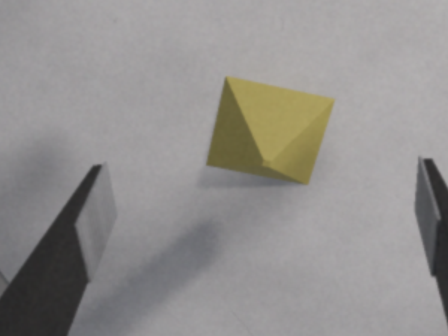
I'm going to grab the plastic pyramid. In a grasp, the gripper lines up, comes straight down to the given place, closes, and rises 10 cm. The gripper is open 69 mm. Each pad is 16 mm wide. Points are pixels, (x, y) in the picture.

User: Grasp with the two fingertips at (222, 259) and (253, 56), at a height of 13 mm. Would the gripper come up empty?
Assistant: Yes.
